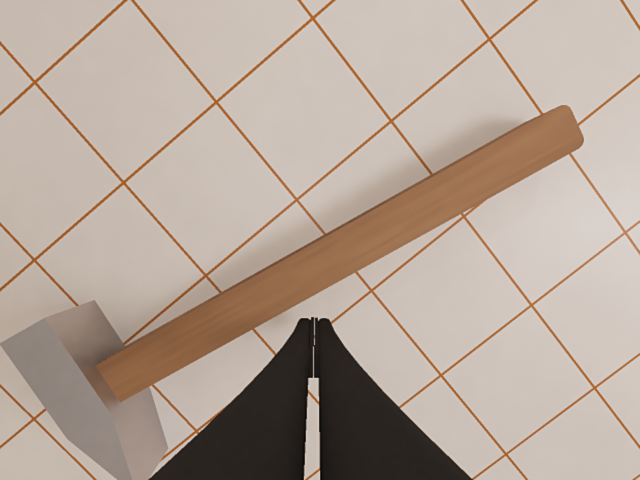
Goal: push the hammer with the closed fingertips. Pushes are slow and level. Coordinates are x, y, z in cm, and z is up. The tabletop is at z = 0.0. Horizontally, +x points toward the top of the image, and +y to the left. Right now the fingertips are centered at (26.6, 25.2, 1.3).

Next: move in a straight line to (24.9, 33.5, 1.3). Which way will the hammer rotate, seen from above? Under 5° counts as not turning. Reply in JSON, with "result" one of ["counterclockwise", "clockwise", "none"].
{"result": "counterclockwise"}
